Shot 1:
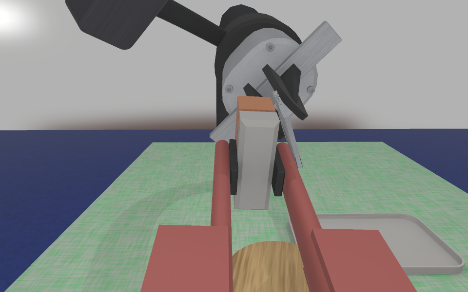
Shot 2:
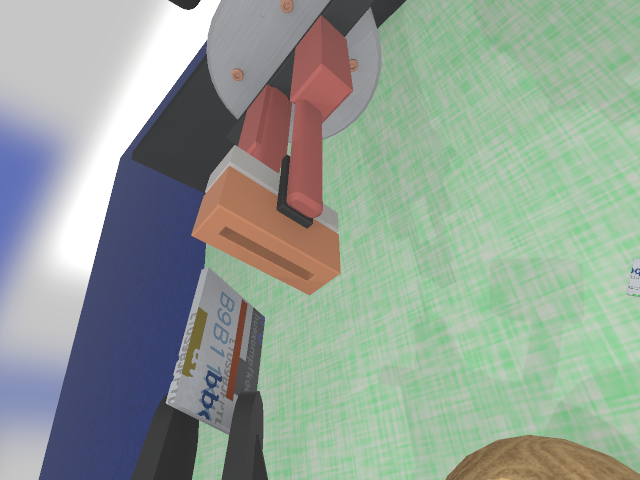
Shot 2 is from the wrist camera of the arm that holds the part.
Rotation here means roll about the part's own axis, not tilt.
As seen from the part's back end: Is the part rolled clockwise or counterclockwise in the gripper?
counterclockwise
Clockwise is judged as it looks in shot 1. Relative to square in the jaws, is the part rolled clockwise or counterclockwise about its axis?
clockwise
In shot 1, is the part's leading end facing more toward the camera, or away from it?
toward
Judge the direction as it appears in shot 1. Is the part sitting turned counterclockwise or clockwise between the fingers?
clockwise
